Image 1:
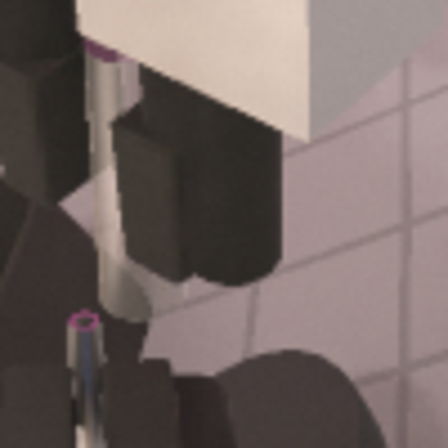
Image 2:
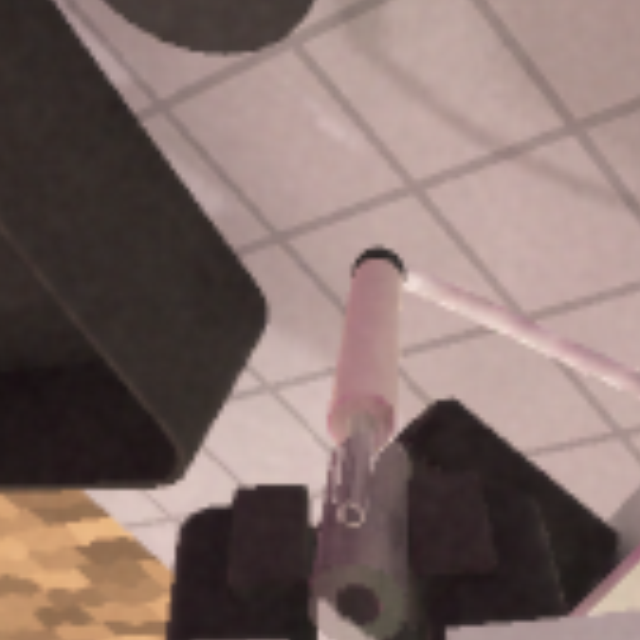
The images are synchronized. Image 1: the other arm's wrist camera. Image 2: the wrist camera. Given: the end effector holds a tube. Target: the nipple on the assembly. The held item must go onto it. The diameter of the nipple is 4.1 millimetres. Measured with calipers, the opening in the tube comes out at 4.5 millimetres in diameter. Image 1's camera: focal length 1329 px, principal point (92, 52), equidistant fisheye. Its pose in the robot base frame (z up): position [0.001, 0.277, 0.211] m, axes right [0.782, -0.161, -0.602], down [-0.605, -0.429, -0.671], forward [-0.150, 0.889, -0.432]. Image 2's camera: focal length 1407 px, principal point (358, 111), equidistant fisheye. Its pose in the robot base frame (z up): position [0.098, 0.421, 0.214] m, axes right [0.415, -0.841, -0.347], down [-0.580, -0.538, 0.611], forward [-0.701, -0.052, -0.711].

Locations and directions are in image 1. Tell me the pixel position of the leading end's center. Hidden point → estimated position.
(143, 297)
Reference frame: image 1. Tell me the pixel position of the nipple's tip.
(84, 320)
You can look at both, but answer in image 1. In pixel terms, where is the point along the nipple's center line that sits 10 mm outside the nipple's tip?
(80, 243)
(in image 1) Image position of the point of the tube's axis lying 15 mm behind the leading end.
(137, 180)
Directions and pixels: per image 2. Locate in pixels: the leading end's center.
(369, 466)
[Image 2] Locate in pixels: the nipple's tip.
(351, 515)
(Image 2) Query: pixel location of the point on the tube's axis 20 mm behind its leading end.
(362, 551)
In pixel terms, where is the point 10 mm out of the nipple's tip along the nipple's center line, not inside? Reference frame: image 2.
(347, 555)
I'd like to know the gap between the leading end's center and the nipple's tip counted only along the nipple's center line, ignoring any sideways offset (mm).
0.7
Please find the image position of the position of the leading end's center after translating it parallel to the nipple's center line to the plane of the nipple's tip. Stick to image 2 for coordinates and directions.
(370, 464)
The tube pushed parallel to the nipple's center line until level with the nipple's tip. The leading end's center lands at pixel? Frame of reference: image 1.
(143, 302)
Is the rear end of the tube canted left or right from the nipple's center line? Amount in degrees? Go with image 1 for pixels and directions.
1 degree left
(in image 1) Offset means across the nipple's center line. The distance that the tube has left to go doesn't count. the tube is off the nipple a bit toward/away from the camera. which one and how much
away, 2.8 mm
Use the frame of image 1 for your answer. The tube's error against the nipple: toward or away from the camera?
Away
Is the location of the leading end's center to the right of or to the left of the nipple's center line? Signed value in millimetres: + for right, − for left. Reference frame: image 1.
6.4
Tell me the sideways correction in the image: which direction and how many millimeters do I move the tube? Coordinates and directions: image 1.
Left, 6.4 mm
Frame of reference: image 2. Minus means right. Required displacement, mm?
1.5 mm
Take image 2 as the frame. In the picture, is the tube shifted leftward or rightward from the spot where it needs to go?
It's shifted rightward.
